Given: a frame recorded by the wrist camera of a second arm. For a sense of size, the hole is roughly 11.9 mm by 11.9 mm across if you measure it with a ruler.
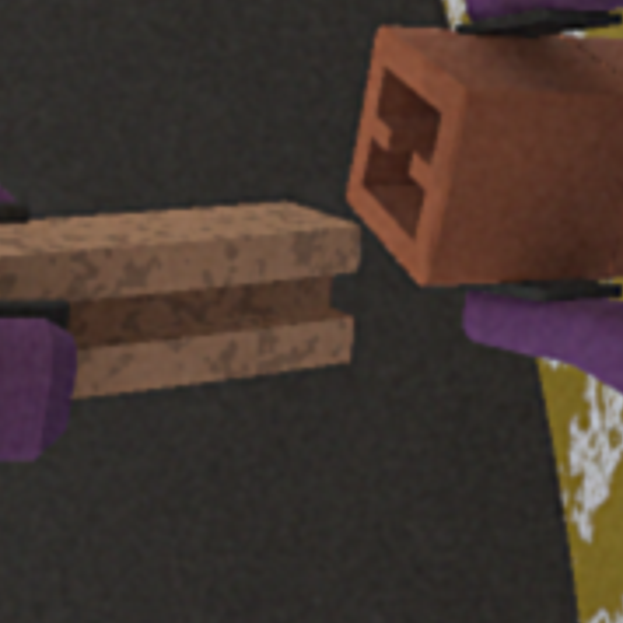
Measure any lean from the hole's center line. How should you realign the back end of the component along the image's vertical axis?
Tilt it up

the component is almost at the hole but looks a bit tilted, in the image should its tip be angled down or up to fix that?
its tip should be angled down.

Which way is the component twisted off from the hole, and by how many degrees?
Counterclockwise, 15.1°

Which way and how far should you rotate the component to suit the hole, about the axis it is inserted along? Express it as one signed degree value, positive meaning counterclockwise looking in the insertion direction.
-15.1°

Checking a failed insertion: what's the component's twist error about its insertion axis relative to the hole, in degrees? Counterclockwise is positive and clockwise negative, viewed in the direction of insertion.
15.1°

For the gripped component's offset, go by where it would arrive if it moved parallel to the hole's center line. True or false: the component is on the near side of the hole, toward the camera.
True

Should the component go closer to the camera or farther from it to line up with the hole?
Farther

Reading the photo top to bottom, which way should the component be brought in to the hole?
Toward the top

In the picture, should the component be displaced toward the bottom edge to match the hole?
No

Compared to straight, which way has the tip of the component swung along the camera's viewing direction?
Away from the camera

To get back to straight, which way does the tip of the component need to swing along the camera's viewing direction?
Toward the camera
